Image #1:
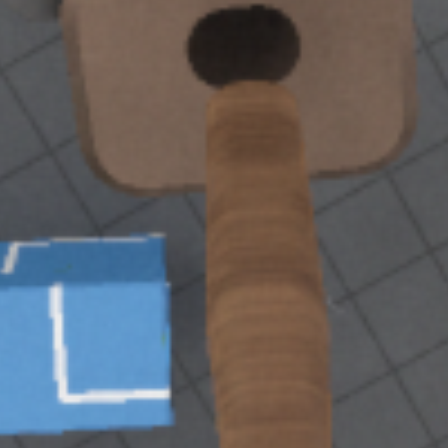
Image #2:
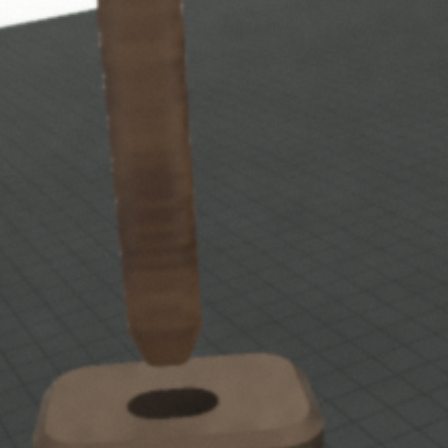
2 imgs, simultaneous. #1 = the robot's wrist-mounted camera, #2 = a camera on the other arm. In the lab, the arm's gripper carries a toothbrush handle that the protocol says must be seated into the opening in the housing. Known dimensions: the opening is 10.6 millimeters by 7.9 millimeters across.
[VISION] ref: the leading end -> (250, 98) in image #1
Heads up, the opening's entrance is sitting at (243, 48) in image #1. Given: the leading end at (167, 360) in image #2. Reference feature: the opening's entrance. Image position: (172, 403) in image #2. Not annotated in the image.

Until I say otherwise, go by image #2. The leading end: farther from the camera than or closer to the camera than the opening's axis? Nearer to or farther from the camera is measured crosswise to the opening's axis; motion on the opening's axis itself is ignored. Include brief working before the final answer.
Image #2: leading end at (167, 360), opening at (172, 403)
Image #1: leading end at (250, 98), opening at (243, 48)
Let g be the gap along the axis, d the offset away from image #2's camera, and s the offset to the right in image #2
s ≈ -0.2 mm
In image #2 it looks 5.0 mm out along the axis: 0.9 g + 0.43 d = 5.0
In image #1 it looks 4.6 mm out along the axis: 0.31 g + 0.95 d + 0.04 s = 4.6
Solving: g = 3.8 mm, d = 3.6 mm
=> Farther

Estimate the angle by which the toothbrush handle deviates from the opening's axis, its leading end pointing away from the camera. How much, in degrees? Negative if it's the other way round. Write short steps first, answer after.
If it were straight, the toothbrush handle would be seen about 67° from end-on
It's seen about 67° from end-on
Its rear end leans 67 - 67 = 0°
=> 0
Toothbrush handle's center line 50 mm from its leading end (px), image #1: (268, 343)
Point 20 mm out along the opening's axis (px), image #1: (248, 122)
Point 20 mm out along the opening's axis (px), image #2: (159, 231)
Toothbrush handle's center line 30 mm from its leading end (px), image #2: (146, 89)
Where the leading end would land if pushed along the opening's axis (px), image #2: (170, 389)
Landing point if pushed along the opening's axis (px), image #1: (250, 85)

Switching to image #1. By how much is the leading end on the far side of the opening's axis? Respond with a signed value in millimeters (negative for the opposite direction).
3.7

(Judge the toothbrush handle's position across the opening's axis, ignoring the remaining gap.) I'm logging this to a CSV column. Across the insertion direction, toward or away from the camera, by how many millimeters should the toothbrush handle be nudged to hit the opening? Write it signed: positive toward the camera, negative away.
3.7
